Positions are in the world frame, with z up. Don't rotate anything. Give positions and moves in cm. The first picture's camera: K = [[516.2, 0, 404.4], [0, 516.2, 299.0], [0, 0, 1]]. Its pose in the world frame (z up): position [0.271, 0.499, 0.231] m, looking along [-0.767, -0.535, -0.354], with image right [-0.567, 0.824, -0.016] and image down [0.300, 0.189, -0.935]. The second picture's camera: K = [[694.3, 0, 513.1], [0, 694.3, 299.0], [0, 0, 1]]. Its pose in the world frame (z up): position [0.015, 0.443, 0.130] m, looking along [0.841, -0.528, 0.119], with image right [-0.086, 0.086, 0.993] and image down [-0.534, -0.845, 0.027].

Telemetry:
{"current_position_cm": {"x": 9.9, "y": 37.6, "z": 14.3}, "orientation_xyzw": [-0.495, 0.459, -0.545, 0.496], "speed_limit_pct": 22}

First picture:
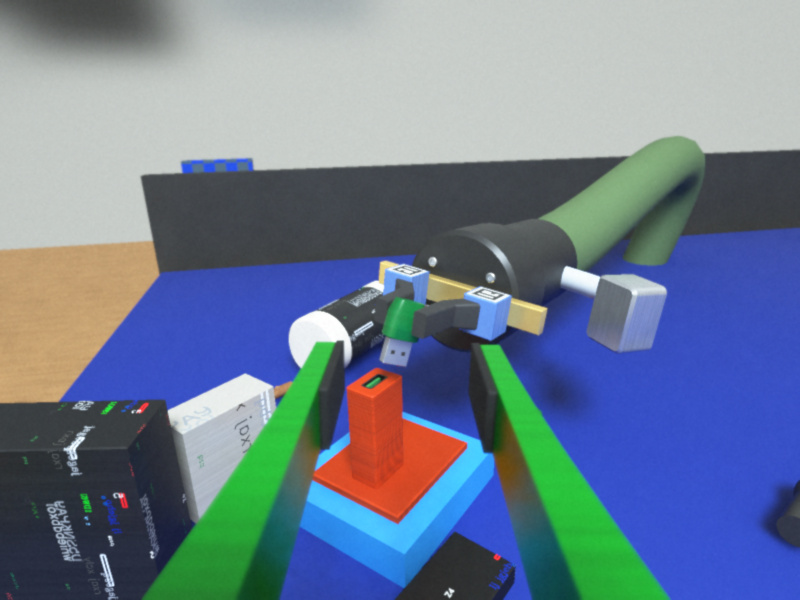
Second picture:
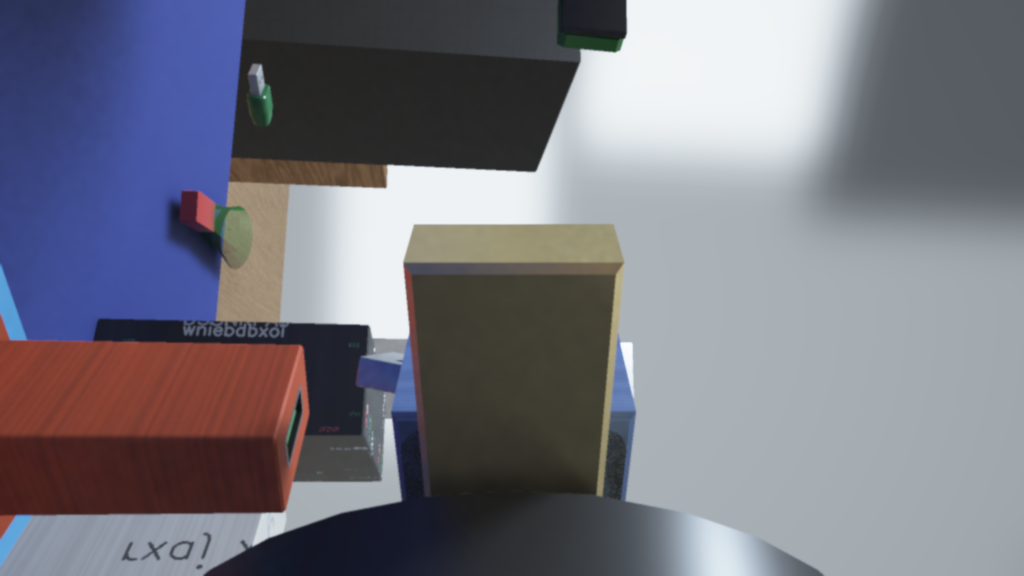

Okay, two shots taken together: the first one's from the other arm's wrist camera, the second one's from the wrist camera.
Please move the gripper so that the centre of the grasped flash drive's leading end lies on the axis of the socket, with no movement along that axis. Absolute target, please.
{"x": 9.8, "y": 36.5, "z": 14.3}
